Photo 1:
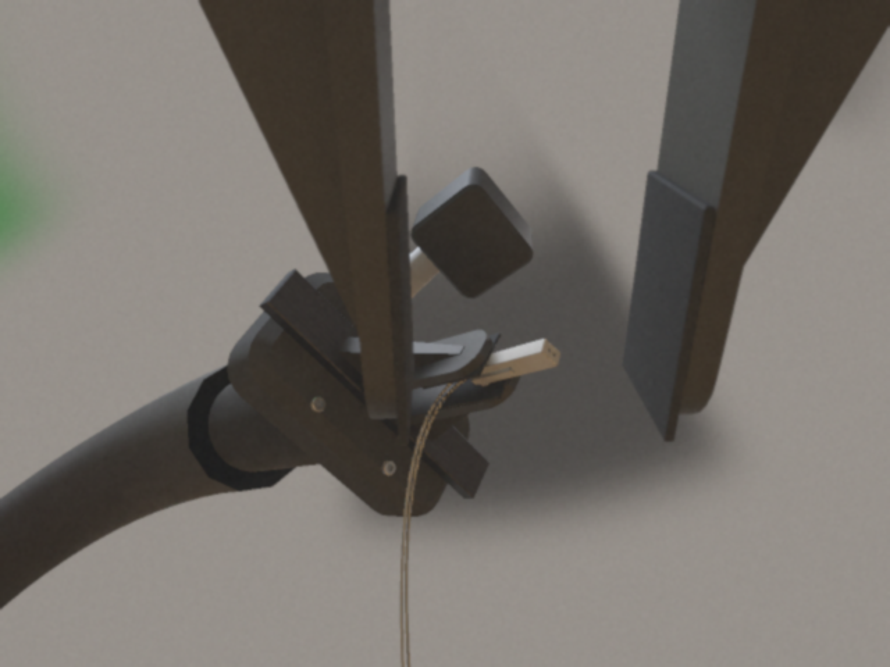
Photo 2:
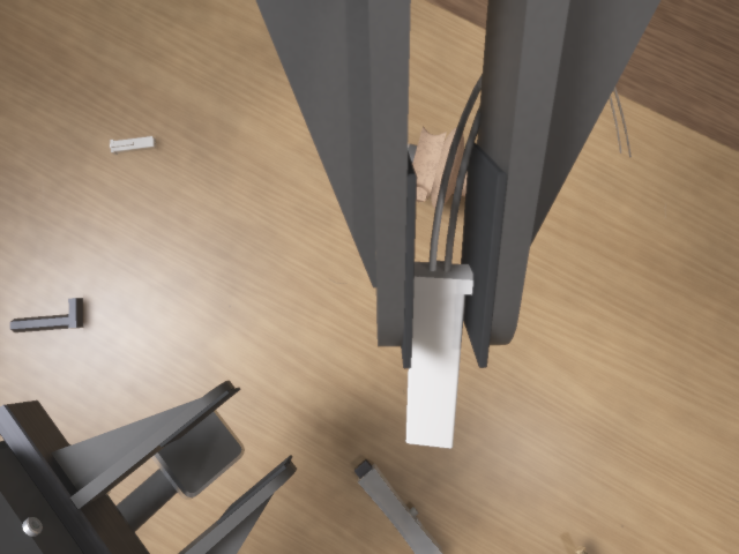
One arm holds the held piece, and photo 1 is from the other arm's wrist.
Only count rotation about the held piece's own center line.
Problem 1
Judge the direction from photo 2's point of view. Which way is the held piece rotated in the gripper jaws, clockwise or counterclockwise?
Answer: Clockwise
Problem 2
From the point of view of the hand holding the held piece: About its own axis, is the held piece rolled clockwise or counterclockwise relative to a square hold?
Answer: Clockwise
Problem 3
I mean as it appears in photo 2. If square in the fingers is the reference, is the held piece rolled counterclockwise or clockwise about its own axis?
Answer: Clockwise
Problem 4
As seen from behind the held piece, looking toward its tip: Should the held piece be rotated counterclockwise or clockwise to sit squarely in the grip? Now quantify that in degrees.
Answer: Counterclockwise, 10°
